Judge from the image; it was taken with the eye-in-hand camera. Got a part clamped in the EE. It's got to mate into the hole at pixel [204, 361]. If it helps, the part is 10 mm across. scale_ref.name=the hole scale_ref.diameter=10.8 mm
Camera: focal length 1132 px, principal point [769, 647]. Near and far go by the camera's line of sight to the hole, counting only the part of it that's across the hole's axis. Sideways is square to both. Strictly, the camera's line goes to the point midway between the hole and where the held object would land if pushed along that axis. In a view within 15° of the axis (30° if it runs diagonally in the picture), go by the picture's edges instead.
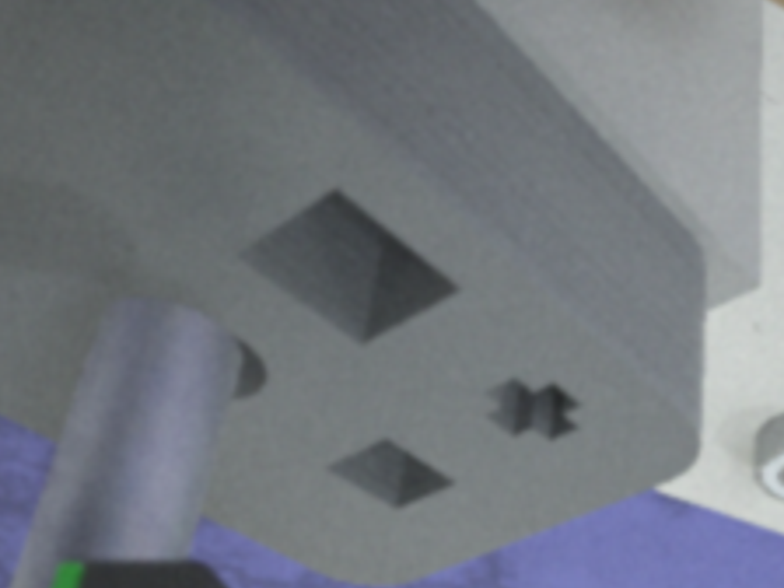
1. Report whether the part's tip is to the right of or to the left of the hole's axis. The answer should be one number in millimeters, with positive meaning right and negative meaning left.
-2.6
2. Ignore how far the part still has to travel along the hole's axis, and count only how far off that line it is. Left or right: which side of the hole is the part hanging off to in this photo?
left
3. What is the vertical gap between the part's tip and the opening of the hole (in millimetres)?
8.0
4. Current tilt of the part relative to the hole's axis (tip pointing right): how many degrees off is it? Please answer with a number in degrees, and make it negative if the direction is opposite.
0
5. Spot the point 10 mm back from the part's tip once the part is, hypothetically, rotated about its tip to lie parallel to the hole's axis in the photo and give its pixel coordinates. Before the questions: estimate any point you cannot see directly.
[144, 438]
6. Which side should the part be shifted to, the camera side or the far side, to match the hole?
The far side, 13.4 mm.
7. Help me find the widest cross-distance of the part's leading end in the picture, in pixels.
132
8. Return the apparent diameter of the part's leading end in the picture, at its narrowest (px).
61
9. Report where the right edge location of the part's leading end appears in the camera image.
[236, 355]
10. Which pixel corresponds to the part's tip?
[175, 334]
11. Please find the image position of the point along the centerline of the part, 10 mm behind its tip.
[142, 442]
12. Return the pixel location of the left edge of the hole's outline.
[139, 339]
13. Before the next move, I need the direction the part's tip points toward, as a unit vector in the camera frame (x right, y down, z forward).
[0.04, -0.92, 0.39]
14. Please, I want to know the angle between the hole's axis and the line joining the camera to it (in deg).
54
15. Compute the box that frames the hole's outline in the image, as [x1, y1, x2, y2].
[139, 320, 267, 398]
